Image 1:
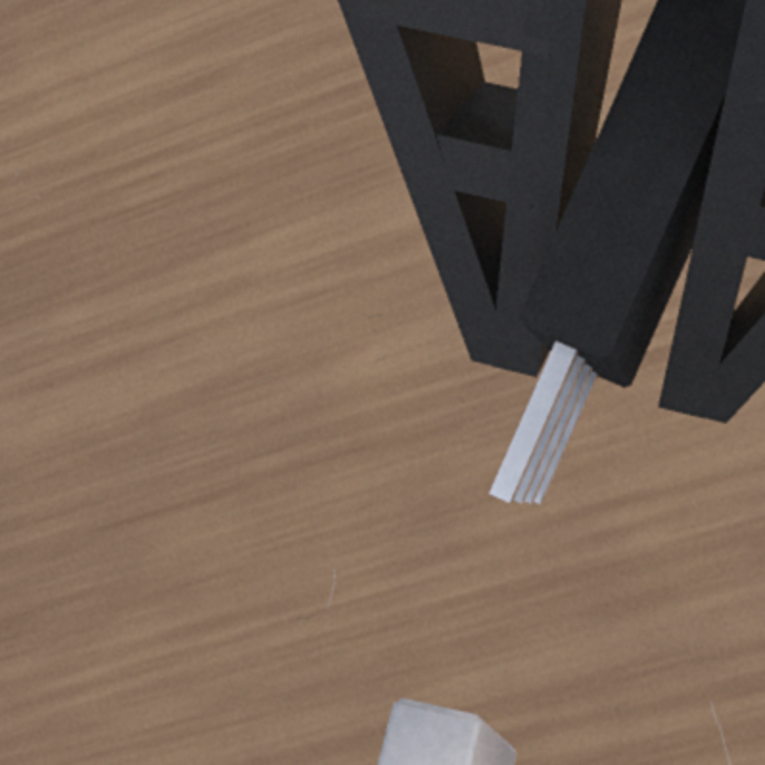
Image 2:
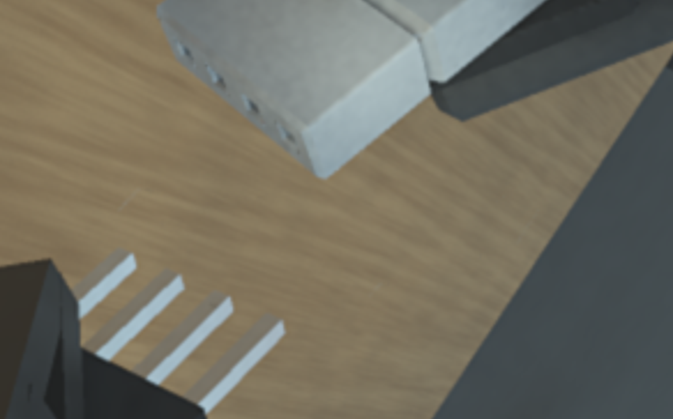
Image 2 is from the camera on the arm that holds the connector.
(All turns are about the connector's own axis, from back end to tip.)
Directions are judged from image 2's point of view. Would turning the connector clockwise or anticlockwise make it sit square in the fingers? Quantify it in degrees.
Anticlockwise, 1 deg
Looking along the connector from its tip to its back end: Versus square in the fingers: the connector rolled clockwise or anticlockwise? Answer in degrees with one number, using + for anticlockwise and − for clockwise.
1
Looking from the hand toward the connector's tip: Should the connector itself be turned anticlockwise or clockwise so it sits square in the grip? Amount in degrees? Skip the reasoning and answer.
Anticlockwise, 1 deg
